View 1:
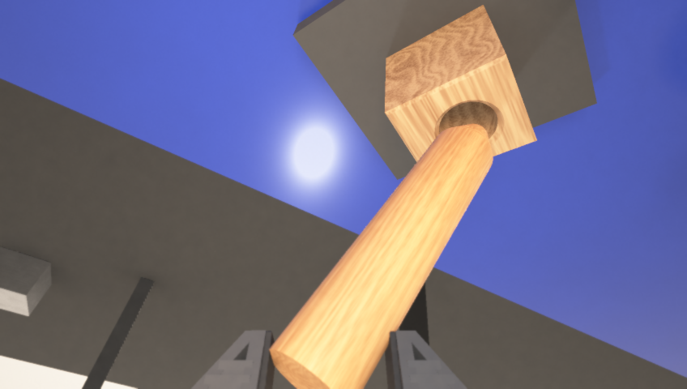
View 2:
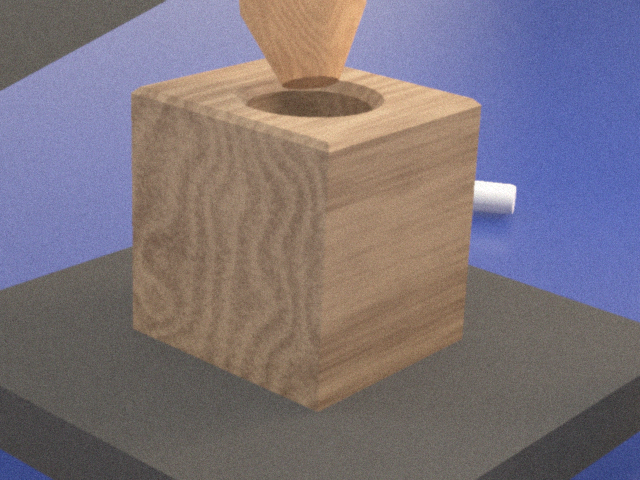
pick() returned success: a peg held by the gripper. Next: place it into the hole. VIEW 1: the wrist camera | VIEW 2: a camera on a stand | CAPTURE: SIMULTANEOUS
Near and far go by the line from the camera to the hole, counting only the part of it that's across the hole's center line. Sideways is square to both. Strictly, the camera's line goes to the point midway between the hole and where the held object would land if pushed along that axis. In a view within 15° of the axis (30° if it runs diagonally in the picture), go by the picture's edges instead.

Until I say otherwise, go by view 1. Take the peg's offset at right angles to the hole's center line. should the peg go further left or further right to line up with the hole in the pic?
further left

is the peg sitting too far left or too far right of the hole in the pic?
too far right

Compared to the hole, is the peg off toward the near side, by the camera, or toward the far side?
Toward the far side, 1.3 mm.

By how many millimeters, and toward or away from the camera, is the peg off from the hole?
1.3 mm away from the camera.

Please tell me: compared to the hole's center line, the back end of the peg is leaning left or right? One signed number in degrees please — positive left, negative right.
26
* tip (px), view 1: (474, 135)
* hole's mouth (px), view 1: (468, 129)
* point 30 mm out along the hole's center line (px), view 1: (480, 180)
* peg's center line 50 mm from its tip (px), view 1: (420, 214)
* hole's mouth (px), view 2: (309, 96)
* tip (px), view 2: (310, 82)
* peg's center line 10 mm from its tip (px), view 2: (305, 28)
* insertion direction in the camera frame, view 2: [-0.04, 0.93, 0.36]
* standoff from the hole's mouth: 0.0031 m
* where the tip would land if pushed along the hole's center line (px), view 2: (309, 99)
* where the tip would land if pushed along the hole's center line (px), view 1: (473, 130)

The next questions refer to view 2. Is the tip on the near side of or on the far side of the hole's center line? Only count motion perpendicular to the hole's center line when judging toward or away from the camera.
near side

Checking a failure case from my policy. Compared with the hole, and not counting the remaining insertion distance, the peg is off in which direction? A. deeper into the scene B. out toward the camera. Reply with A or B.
B
